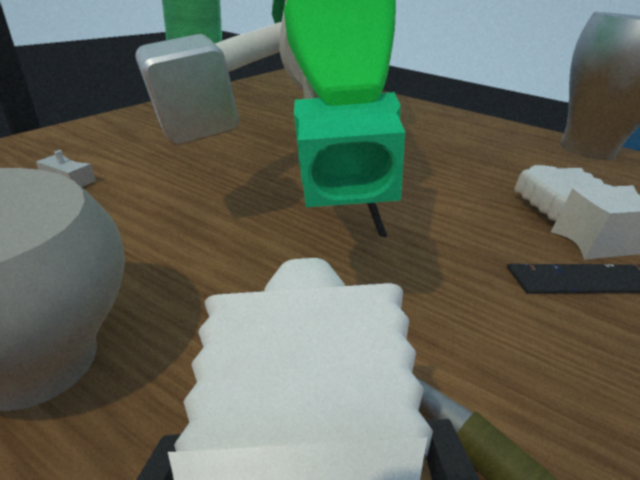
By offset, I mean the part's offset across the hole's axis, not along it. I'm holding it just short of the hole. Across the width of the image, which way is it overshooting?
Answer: To the left.

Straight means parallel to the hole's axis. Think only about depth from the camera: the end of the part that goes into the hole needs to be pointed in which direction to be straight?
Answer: Away from the camera

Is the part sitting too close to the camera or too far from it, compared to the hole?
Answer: Too far

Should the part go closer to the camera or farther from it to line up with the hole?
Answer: Closer

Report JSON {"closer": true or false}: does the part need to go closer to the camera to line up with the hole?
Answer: {"closer": true}
